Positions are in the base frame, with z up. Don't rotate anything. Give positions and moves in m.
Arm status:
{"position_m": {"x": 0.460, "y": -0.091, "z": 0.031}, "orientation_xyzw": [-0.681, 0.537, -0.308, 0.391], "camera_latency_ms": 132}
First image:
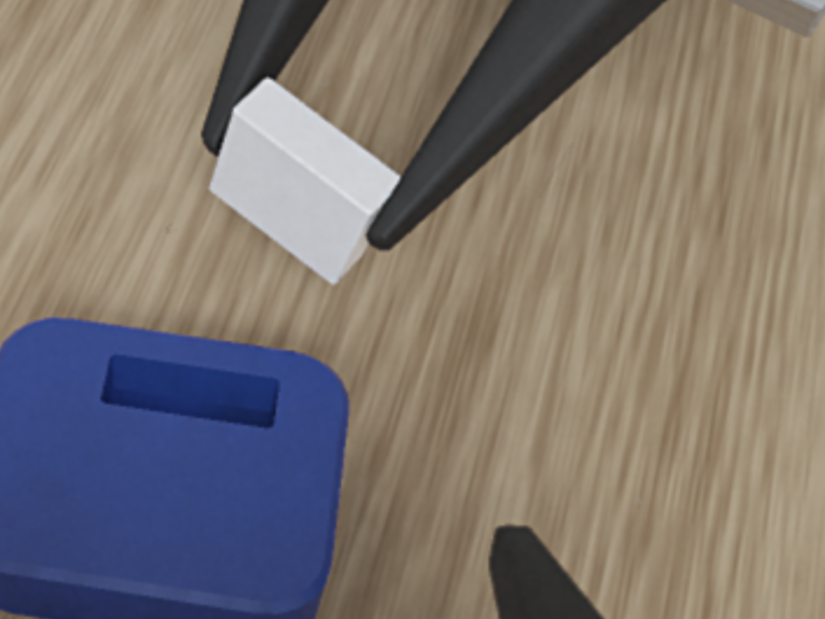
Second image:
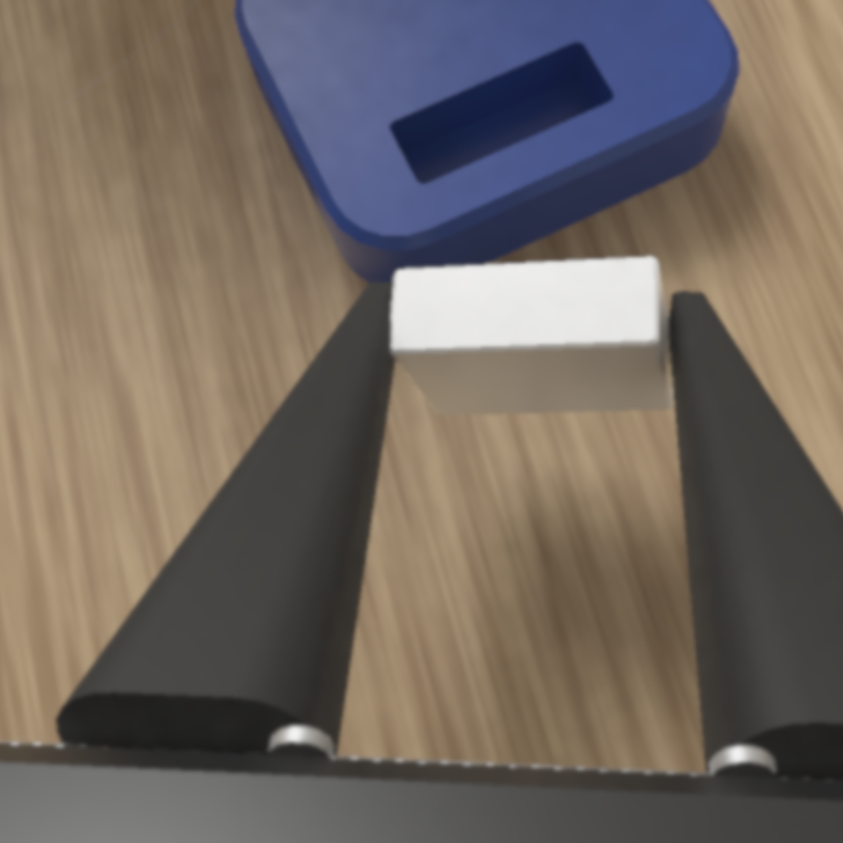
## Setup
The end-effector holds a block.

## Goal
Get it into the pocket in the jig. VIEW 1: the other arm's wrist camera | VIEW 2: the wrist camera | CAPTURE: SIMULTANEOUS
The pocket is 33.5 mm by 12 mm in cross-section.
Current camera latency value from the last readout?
132 ms
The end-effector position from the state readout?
{"x": 0.460, "y": -0.091, "z": 0.031}
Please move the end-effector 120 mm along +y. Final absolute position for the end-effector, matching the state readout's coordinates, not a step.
{"x": 0.460, "y": 0.029, "z": 0.031}
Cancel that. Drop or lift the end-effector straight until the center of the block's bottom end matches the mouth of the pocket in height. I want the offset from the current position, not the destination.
{"x": 0.000, "y": 0.000, "z": -0.004}
